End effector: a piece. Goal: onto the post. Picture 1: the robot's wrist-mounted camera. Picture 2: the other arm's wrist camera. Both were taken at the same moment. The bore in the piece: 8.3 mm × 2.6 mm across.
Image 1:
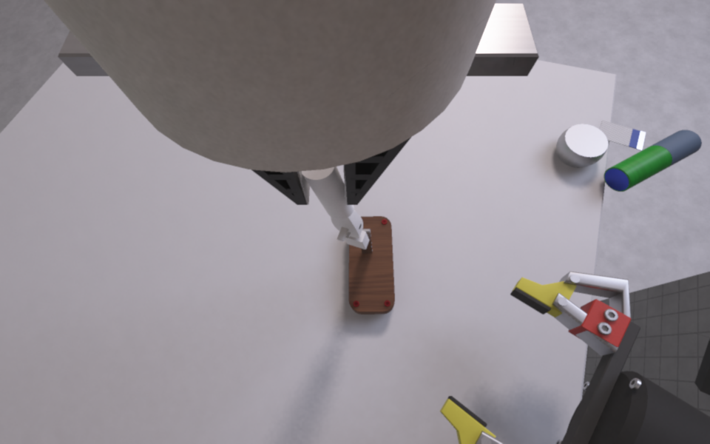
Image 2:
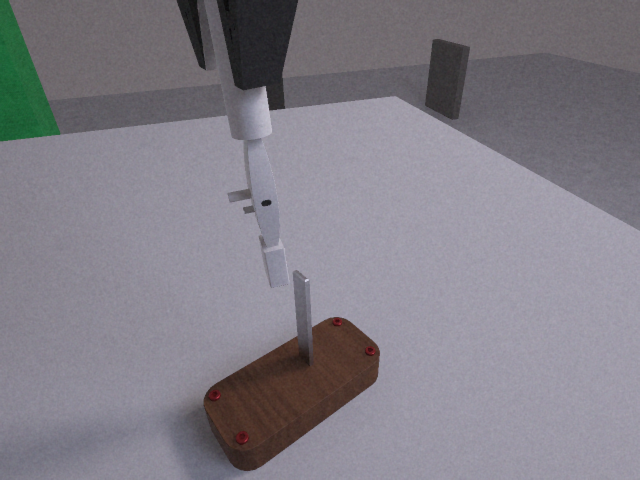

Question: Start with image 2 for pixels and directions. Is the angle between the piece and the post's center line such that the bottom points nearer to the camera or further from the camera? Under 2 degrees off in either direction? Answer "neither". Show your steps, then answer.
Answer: If it were straight, the piece would be seen about 51° from end-on
It's seen about 56° from end-on
Its rear end leans 56 - 51 = 5° further from the camera, so its bottom points nearer to the camera
Answer: nearer
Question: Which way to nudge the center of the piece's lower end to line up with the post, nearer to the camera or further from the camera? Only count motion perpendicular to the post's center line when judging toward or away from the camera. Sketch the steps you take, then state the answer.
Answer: Image 2: bottom at (277, 276), post at (300, 274)
Image 1: bottom at (358, 241), post at (363, 230)
Let g be the gap along the axis, d the offset away from image 2's camera, and s the offset to the right in image 2
s ≈ -8.5 mm
In image 2 it looks -0.2 mm out along the axis: 0.78 g + 0.63 d + 0.02 s = -0.2
In image 1 it looks -4.5 mm across the axis (right is positive): -0.78 d + 0.62 s = -4.5
Solving: g = 0.8 mm, d = -1.0 mm
Answer: further
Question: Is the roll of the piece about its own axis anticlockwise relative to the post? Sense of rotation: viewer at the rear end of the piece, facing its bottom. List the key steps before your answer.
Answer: Across its bottom, its midline runs from (267, 279) to (286, 274)
Matched to the post, that would run from (268, 280) to (284, 273)
So it's rolled about 21° clockwise
Answer: no
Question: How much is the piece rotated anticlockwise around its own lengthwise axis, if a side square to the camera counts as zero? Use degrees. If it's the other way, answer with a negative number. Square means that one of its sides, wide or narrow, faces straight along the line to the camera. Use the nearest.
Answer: 6
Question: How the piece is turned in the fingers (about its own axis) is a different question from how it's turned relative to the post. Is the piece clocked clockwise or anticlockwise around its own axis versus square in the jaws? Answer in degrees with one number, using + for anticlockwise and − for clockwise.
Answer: -21
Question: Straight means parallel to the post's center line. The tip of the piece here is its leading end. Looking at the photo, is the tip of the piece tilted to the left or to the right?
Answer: To the right.
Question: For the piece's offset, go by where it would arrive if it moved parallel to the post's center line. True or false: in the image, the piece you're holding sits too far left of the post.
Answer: True
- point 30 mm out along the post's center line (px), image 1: (361, 210)
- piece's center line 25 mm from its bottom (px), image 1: (350, 227)
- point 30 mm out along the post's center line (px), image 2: (296, 200)
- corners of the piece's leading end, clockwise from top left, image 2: (264, 270), (282, 265), (290, 284), (271, 289)
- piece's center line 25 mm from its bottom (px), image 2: (265, 213)
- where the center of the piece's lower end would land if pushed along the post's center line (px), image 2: (277, 278)
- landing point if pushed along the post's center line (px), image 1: (358, 242)
